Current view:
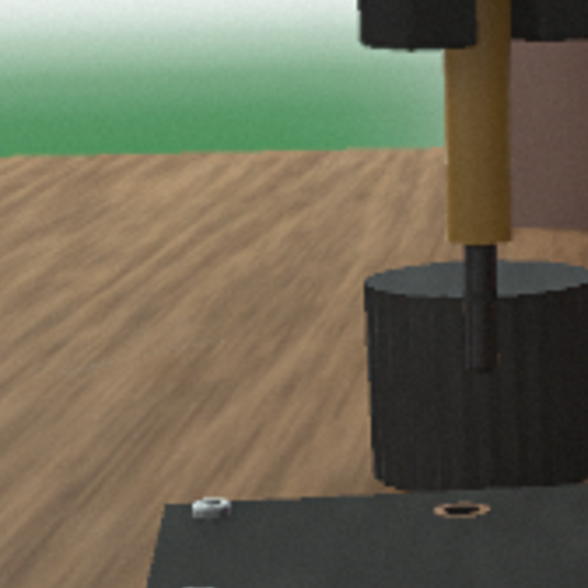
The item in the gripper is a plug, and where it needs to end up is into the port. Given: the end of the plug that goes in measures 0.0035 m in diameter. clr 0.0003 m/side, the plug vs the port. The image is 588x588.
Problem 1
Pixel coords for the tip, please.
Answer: (481, 370)
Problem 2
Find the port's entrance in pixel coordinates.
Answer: (461, 510)
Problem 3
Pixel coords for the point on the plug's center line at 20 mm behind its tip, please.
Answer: (478, 182)
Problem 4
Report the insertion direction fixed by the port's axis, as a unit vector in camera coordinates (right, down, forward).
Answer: [0.02, 0.95, 0.31]
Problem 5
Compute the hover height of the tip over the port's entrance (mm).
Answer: 16.4 mm
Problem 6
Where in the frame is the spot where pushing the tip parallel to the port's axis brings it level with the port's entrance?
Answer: (487, 518)
